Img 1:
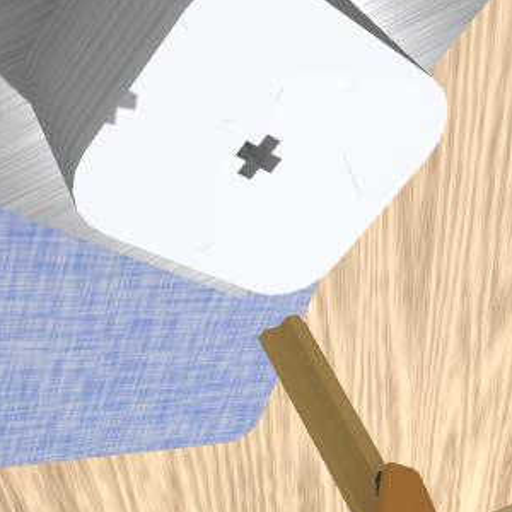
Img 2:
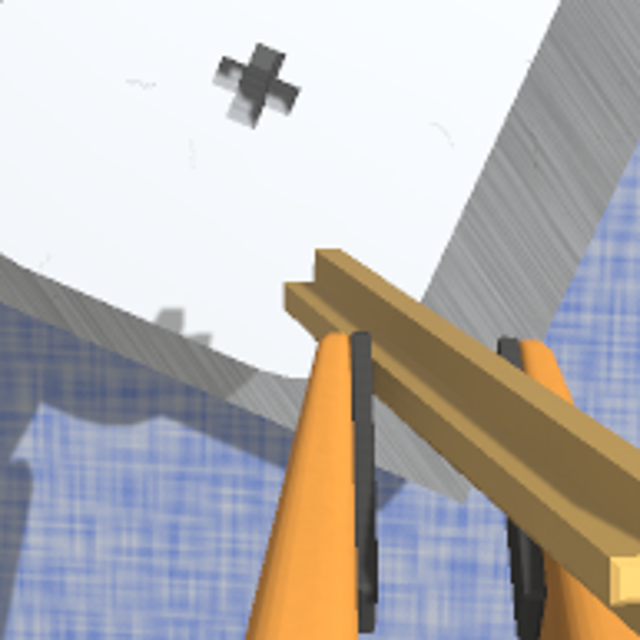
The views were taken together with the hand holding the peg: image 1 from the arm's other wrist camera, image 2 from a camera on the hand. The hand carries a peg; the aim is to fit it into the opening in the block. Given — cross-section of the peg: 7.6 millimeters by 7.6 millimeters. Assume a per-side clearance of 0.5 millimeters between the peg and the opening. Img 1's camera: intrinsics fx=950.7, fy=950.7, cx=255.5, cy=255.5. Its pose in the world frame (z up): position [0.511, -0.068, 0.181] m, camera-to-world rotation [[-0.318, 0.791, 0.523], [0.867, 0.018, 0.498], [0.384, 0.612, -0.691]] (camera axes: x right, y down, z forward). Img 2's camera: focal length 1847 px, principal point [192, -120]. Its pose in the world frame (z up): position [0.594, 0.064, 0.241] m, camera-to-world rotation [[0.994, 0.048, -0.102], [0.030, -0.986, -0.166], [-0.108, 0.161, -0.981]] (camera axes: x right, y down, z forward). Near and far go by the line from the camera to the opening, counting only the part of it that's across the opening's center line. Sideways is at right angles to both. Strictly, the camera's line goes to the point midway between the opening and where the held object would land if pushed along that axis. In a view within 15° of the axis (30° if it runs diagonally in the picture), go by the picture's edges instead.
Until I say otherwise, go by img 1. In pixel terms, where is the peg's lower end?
[280, 328]
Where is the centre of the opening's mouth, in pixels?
[258, 157]
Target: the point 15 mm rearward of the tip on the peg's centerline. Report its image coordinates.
[329, 417]
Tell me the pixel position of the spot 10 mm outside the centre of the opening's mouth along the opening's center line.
[282, 190]
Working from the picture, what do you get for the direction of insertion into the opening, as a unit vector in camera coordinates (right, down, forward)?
[-0.38, -0.61, 0.69]
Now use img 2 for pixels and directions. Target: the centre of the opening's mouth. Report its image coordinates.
[255, 86]
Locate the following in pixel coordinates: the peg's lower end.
[325, 293]
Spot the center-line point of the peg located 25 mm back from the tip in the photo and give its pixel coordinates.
[412, 361]
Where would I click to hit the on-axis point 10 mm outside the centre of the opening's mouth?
[248, 113]
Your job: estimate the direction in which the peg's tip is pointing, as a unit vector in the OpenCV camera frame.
[-0.17, 0.03, 0.98]
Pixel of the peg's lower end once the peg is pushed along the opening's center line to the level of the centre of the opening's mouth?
[338, 168]
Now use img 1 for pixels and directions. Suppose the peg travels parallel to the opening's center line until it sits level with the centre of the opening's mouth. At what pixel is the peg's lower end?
[201, 197]
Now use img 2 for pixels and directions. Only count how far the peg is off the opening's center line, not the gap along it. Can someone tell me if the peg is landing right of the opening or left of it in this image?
It's landing right of it.
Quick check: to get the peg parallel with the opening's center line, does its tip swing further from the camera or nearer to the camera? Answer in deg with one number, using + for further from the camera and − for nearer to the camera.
-13.6
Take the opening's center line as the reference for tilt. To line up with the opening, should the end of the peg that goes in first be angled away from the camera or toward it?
toward
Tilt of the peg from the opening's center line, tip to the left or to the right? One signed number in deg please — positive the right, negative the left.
-14.2
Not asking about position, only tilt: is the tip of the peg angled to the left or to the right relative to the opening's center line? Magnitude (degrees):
14.2° left
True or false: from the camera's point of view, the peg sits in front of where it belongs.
False
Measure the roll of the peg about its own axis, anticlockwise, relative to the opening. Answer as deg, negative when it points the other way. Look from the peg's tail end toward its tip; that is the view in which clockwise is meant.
+21.7
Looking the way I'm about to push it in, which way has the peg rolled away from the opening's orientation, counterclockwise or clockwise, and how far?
Counterclockwise, 21.7°.
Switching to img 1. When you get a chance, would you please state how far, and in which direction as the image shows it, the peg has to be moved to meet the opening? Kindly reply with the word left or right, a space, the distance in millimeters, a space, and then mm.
right 12 mm
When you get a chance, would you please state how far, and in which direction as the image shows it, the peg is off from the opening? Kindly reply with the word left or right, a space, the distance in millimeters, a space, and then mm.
left 12 mm
